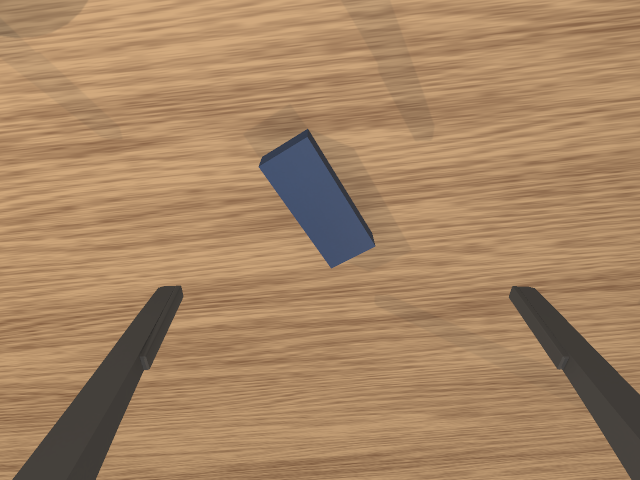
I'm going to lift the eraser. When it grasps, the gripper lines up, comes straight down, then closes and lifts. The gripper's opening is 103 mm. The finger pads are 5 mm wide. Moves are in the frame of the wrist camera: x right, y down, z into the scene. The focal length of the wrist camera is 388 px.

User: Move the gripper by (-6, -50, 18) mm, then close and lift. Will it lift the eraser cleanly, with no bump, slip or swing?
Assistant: No.

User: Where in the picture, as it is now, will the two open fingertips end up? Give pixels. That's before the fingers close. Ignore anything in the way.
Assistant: (182, 145) and (468, 146)

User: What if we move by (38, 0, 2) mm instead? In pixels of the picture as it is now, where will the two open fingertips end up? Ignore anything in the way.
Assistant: (305, 289) and (626, 290)

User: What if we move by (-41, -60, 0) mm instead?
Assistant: (50, 98) and (378, 100)
